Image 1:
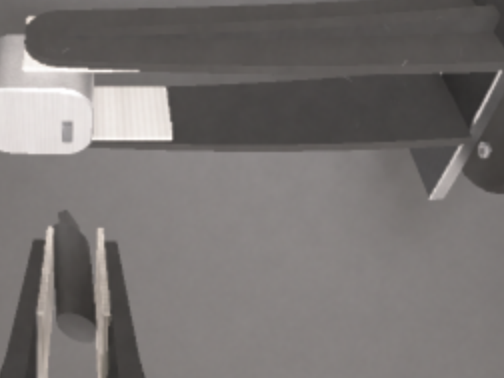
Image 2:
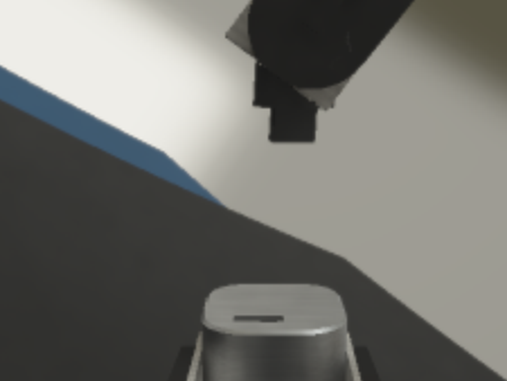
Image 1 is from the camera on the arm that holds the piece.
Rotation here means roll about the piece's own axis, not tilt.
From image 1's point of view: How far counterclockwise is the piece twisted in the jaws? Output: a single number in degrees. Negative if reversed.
23.3
